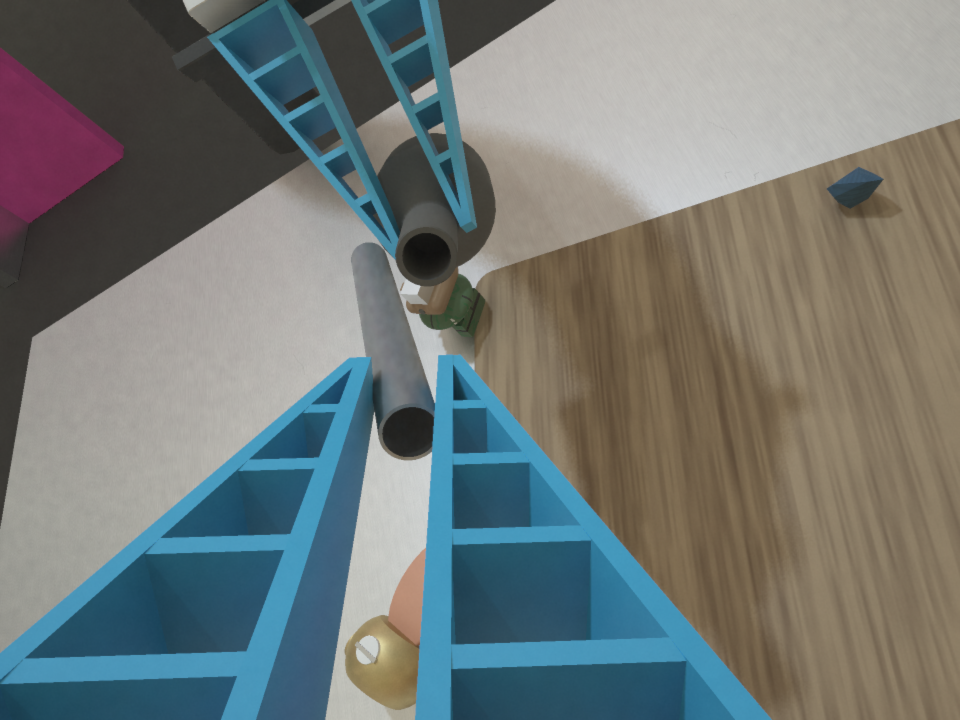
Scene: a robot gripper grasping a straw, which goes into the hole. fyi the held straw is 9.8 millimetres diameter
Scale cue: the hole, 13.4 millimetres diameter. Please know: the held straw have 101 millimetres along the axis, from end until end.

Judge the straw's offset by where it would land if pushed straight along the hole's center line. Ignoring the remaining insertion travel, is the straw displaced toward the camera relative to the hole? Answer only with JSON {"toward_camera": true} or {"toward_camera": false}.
{"toward_camera": false}

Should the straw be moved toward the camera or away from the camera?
toward the camera

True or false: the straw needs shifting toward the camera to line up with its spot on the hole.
True

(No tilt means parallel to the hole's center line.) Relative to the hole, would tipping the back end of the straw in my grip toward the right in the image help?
No

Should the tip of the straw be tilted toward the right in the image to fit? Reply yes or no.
yes

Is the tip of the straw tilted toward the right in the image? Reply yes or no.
no

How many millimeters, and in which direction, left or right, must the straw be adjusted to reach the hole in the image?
15 mm, right

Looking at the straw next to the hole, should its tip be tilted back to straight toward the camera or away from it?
Its tip should be tilted back toward the camera.

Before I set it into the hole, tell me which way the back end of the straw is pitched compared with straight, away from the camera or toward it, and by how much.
Toward the camera by 3°

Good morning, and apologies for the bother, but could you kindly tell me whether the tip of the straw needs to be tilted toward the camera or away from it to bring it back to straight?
Toward
